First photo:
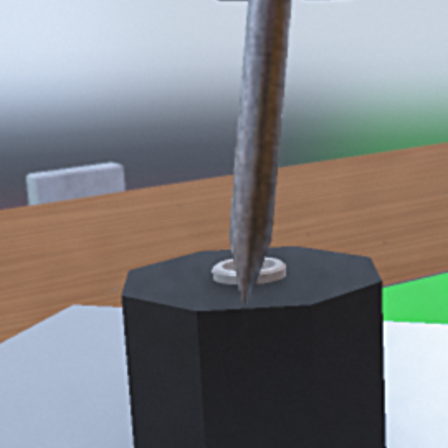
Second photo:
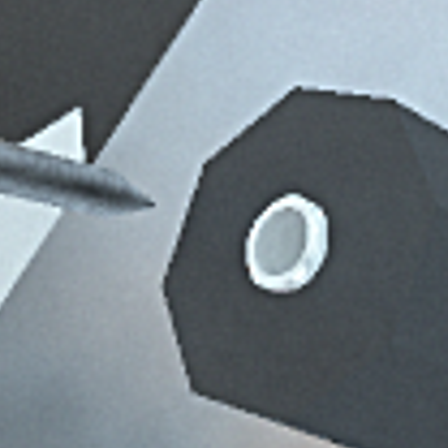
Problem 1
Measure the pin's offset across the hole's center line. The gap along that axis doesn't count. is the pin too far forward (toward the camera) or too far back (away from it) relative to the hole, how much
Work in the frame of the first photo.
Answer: too far forward, 23 mm

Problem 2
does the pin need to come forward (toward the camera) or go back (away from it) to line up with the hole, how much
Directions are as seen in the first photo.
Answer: back, 23 mm

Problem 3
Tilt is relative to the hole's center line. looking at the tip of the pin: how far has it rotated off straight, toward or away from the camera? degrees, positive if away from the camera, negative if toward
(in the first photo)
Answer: -11°

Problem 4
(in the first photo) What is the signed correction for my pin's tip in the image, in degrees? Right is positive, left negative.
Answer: 8°

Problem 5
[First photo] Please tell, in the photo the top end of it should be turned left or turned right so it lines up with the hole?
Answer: left

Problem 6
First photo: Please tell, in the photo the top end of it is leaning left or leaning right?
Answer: right

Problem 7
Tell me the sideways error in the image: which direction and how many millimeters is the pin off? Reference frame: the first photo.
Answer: Left, 1 mm
